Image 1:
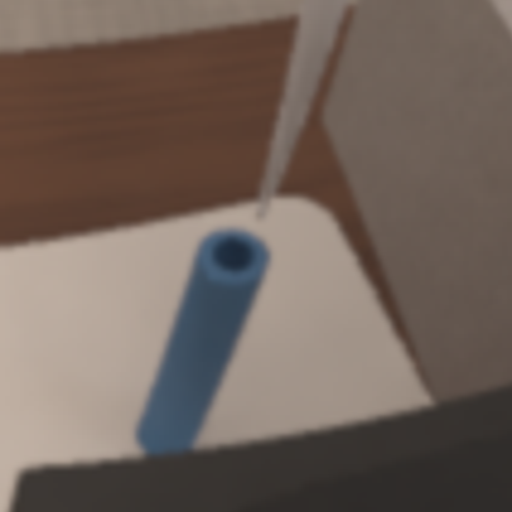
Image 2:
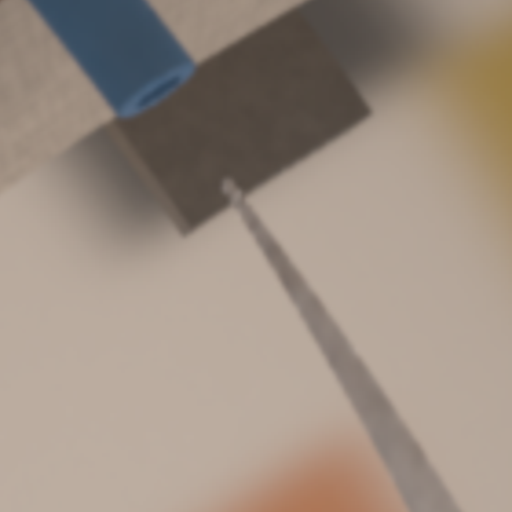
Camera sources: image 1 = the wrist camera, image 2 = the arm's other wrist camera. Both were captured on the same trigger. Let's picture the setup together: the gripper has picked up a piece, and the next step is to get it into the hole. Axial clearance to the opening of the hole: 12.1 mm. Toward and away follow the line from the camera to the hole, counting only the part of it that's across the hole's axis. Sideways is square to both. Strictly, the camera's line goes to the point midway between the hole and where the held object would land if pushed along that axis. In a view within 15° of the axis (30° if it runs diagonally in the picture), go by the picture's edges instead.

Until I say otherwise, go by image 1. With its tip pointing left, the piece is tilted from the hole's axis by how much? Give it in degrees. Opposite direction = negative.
0.0

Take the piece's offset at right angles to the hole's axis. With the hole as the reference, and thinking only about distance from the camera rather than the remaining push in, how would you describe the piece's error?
Closer to the camera than the target

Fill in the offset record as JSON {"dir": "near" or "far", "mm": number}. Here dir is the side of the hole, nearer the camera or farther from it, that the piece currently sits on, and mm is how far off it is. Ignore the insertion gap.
{"dir": "near", "mm": 2.6}
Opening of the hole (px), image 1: [233, 254]
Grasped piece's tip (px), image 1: [259, 216]
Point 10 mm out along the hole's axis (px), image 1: [248, 209]
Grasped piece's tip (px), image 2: [223, 180]
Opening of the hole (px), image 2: [158, 92]
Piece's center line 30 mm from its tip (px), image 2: [380, 419]
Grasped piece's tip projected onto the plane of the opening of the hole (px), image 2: [156, 87]
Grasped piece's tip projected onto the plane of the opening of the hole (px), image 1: [240, 271]
